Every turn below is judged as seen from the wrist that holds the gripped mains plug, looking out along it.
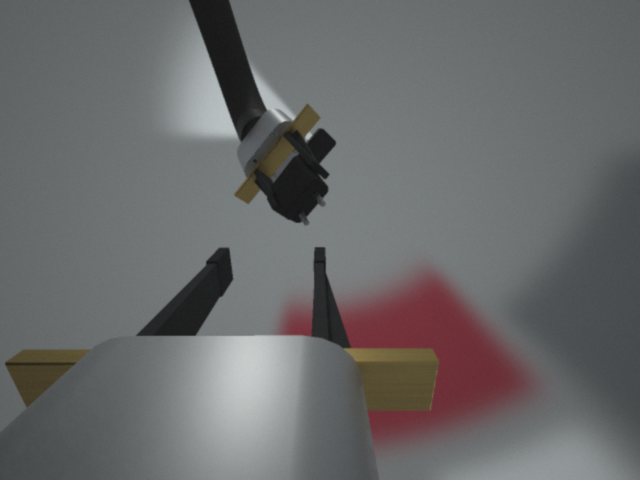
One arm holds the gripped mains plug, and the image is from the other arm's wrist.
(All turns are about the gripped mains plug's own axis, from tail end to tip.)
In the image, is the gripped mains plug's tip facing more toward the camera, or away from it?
toward

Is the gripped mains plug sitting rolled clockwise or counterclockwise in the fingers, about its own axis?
clockwise
